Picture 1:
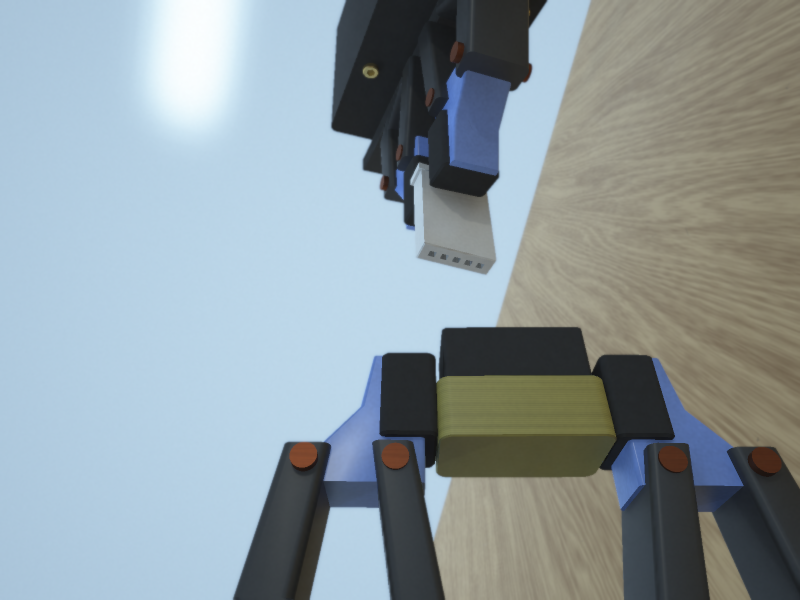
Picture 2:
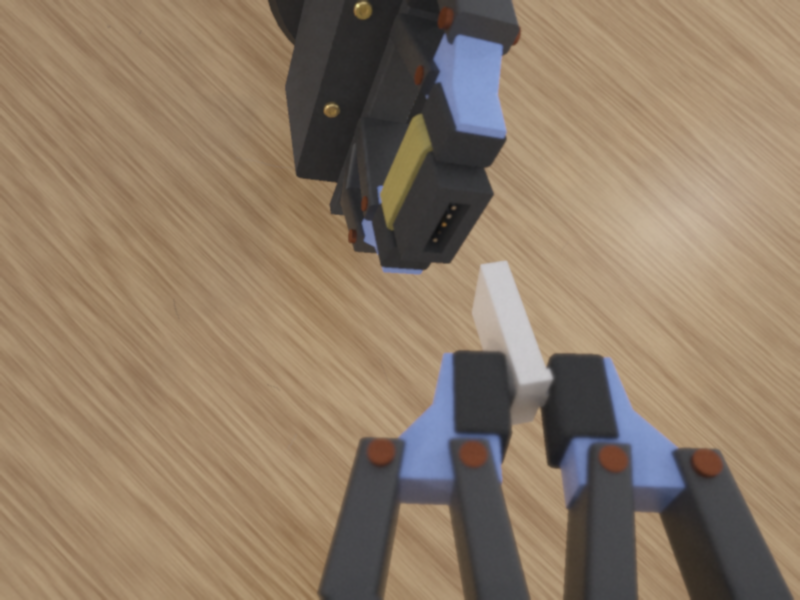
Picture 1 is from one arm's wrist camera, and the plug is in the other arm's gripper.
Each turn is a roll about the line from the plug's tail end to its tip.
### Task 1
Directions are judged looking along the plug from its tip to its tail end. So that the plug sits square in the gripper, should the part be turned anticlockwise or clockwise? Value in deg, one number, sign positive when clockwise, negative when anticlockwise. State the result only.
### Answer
+1
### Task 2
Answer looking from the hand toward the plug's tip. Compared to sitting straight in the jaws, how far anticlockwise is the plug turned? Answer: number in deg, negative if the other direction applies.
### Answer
-1
